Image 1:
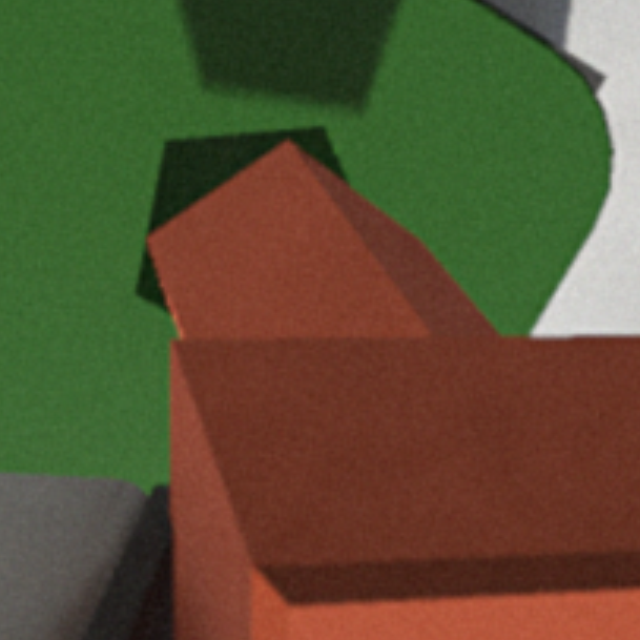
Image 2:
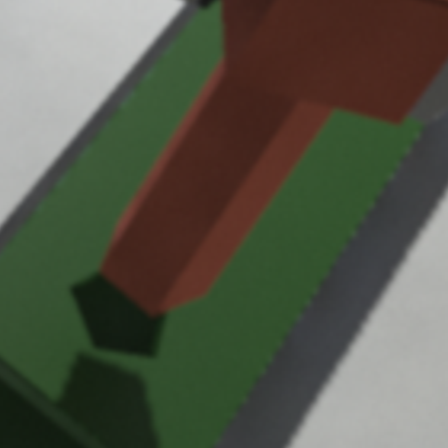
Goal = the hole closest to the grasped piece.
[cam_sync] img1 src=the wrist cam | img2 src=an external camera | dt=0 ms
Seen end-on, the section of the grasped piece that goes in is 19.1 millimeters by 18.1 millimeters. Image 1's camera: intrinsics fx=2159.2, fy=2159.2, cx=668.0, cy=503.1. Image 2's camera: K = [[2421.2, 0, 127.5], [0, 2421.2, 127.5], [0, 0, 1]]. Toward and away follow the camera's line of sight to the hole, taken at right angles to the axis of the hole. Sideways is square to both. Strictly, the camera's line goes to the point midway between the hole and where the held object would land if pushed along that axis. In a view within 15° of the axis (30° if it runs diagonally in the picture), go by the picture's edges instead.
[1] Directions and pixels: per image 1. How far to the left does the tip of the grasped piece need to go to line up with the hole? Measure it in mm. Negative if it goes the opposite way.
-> 1.0
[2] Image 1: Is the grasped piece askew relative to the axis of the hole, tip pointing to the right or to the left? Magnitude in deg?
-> left, 4°
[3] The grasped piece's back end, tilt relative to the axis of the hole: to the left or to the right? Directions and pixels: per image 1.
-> right
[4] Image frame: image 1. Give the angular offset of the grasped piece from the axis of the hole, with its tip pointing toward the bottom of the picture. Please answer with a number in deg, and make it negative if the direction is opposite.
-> -5
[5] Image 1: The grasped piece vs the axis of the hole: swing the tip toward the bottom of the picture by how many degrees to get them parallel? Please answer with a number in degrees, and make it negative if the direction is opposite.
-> 5
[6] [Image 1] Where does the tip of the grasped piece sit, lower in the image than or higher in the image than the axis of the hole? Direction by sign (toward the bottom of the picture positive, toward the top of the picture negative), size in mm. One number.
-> 0.6
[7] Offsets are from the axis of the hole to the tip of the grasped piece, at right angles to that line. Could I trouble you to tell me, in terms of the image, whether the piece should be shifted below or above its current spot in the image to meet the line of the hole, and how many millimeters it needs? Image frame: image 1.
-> Above, 0.6 mm
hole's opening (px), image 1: [258, 241]
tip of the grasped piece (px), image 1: [285, 281]
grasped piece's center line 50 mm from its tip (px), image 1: [434, 542]
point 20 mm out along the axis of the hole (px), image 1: [276, 290]
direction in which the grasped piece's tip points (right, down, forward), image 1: [-0.31, -0.35, 0.88]
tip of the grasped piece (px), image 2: [151, 267]
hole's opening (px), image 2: [121, 311]
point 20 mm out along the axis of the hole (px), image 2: [174, 253]
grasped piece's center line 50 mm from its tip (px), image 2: [276, 79]
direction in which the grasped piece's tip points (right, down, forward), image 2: [-0.37, 0.61, 0.70]
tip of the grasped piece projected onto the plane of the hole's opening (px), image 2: [115, 307]
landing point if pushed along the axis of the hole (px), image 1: [272, 248]
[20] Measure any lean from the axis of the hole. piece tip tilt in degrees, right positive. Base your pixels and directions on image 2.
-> 6
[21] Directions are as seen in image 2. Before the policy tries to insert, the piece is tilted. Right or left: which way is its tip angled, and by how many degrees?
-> Right, 6 degrees
